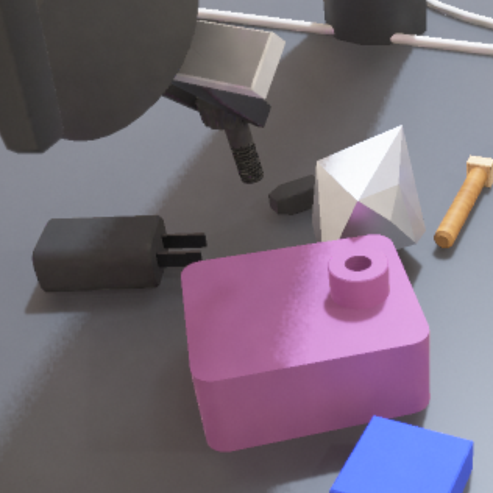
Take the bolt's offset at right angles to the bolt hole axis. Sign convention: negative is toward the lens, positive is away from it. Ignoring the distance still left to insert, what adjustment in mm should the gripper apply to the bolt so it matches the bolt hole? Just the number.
-27.1

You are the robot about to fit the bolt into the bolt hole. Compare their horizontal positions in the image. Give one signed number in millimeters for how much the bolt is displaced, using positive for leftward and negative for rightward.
+31.3 mm

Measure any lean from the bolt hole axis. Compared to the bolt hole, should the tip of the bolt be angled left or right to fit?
Left.

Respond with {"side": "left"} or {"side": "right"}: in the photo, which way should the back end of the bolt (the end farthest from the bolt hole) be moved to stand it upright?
{"side": "right"}
